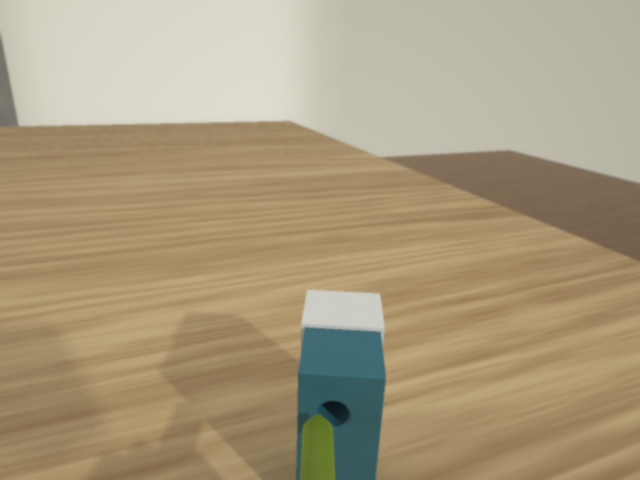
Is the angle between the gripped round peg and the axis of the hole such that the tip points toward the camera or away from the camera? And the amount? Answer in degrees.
away, 1°

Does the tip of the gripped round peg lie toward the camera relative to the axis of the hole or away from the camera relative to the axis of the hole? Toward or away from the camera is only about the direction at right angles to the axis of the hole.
toward

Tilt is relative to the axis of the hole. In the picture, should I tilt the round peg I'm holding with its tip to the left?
No
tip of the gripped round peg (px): (317, 417)
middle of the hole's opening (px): (333, 415)
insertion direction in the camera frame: [0.06, -0.36, 0.93]
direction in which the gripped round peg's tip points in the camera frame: [0.00, -0.34, 0.94]
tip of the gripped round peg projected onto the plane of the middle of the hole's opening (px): (318, 408)
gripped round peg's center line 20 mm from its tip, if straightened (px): (313, 473)
